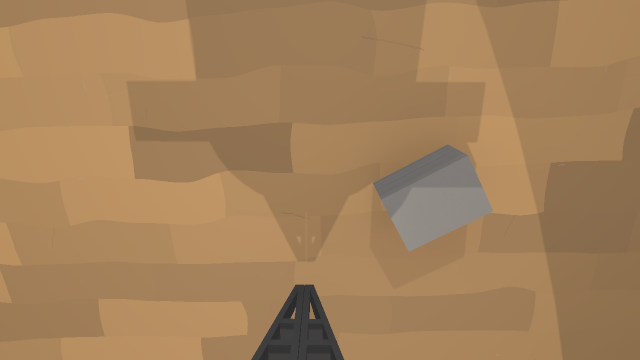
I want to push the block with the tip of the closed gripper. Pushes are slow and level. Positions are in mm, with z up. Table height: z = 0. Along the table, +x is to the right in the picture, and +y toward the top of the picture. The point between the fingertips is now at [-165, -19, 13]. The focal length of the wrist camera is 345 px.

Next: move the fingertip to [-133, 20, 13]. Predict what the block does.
It slides, and turns clockwise by about 20° (seen from above).

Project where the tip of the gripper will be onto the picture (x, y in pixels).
[391, 194]

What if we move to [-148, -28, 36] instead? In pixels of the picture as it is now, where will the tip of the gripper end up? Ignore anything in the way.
[352, 352]

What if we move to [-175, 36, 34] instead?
[263, 165]
